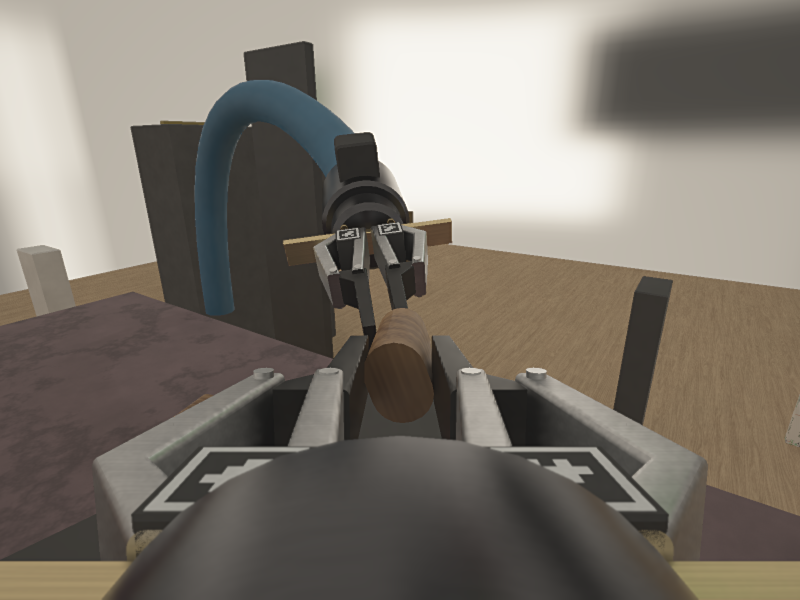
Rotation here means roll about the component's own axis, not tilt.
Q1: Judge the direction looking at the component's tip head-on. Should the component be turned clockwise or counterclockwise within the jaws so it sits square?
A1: Counterclockwise
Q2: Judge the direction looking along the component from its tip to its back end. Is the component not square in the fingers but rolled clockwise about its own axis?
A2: Yes
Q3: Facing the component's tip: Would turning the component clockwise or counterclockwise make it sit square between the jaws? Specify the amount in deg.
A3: 20° counterclockwise
